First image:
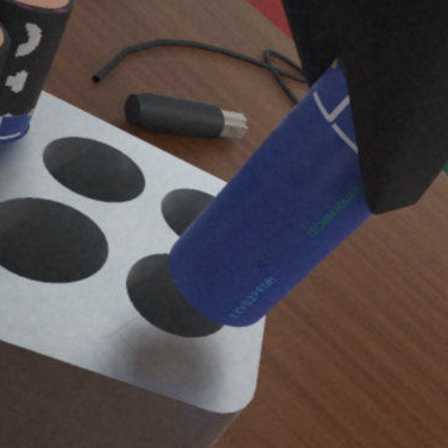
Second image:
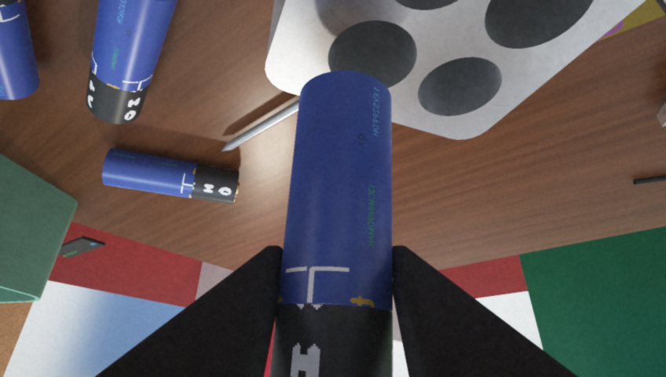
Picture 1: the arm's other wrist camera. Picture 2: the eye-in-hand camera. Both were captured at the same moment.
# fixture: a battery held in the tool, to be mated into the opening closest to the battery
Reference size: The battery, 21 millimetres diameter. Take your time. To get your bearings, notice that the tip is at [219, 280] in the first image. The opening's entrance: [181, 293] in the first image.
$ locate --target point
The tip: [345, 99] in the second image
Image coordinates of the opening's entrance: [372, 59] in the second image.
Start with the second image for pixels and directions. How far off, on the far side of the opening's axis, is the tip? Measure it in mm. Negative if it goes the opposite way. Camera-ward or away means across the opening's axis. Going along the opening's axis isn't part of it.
0.5
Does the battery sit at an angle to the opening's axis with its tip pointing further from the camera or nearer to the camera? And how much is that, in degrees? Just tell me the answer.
Nearer, 7°
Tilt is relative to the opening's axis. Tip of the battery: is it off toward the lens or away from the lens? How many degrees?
Toward the lens, 7°
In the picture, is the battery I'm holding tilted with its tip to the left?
No
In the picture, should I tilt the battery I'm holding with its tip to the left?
Yes
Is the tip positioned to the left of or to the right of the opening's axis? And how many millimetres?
Left, 6.7 mm
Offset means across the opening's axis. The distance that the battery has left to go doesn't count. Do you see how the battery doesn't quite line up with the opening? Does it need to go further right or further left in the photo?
It needs to go further right.
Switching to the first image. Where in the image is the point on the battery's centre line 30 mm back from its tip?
[323, 172]
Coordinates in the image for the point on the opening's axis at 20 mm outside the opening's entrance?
[225, 223]
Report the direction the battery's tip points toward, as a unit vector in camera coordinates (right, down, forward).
[-0.67, 0.63, 0.38]
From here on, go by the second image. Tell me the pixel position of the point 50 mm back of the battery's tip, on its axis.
[333, 333]
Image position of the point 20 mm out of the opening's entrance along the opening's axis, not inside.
[376, 123]
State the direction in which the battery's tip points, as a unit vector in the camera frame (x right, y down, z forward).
[0.05, -0.92, 0.38]
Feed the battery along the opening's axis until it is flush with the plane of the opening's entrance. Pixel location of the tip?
[344, 63]
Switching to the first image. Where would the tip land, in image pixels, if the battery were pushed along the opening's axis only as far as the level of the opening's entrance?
[192, 320]
